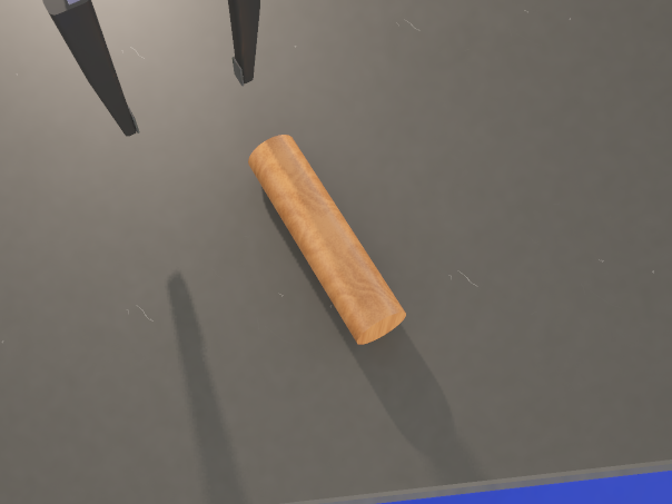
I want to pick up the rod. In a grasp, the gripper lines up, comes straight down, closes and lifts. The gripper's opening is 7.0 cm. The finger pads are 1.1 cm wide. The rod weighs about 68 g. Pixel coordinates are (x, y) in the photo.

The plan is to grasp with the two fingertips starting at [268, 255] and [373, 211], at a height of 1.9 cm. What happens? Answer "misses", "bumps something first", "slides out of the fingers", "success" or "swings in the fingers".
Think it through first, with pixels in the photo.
Way in: clear.
The fingers overlap it by 1.3 cm from their tips.
Width at the pads: 3.2 cm
Once gripped, the pads press on it about 15° from head-on.
Weight: about 68 g
Center of mass: [323, 235], 0.1 cm horizontally from the middle of where it's gripped
The pads can hold that.
Answer: success
